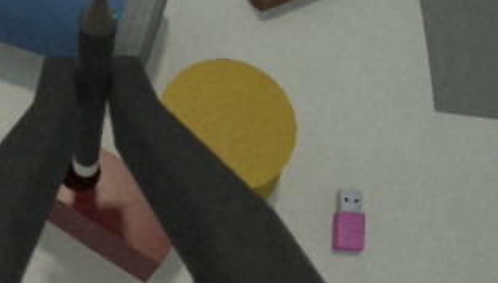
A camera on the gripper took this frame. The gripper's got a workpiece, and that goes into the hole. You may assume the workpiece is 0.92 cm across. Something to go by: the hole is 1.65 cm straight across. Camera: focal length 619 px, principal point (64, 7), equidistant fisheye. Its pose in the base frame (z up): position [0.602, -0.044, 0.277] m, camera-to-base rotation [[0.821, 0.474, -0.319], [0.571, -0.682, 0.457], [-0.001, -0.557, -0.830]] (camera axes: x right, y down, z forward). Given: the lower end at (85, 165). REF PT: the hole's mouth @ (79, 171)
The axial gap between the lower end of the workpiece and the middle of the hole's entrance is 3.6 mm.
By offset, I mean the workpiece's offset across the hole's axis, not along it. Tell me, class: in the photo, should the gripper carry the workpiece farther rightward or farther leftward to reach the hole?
It should carry it farther leftward.
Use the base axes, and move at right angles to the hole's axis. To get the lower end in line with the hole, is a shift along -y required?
yes
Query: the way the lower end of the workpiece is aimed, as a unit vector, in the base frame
[0.00, 0.00, -1.00]
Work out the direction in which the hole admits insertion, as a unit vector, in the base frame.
[0.00, 0.00, -1.00]
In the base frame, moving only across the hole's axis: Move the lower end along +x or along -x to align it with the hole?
-x
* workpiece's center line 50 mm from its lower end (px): (90, 112)
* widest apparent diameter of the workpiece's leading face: 19 px
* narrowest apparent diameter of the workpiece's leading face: 18 px
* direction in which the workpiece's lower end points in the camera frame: [0.00, 0.56, 0.83]
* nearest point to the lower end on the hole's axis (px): (79, 168)
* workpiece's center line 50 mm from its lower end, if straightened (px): (90, 112)
